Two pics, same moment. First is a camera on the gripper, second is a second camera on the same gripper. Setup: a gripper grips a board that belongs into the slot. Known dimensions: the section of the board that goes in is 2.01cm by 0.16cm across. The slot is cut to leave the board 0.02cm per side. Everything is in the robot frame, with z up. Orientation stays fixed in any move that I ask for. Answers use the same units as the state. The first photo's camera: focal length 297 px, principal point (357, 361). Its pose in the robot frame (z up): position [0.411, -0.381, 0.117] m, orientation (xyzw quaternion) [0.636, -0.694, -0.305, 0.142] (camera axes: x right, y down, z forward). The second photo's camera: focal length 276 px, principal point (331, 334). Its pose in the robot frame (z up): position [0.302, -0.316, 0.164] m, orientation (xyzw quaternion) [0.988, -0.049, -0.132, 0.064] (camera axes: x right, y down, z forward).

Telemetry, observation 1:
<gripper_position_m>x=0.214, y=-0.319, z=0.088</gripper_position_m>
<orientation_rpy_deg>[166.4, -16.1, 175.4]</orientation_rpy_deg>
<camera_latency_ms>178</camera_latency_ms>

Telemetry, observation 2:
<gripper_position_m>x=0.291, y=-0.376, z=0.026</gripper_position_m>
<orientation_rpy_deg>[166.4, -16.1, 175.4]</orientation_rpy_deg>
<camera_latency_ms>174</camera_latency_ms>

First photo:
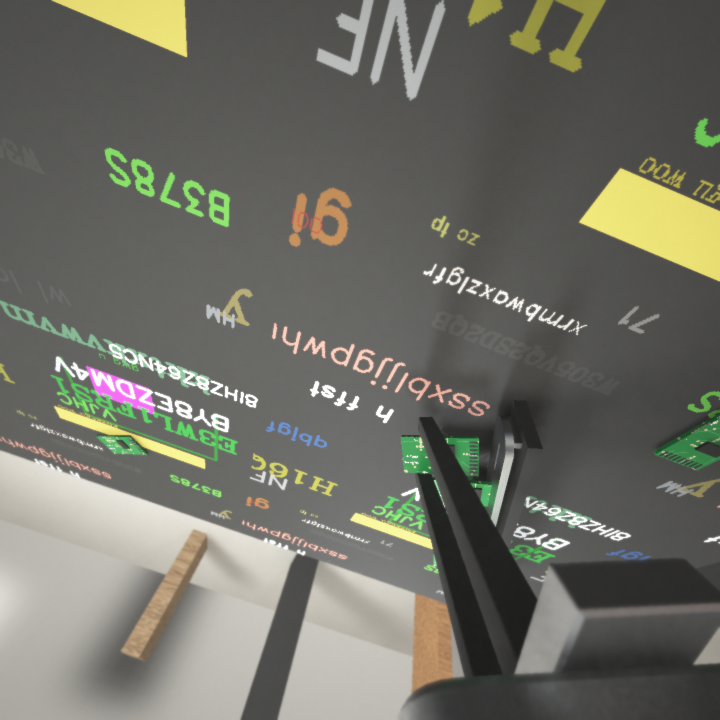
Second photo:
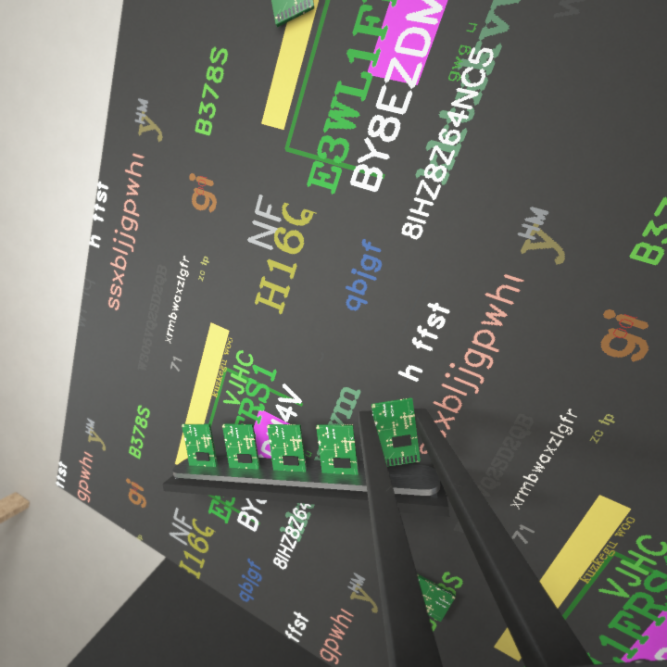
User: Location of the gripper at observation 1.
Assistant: x=0.214, y=-0.319, z=0.088
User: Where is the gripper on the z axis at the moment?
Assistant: 0.026 m
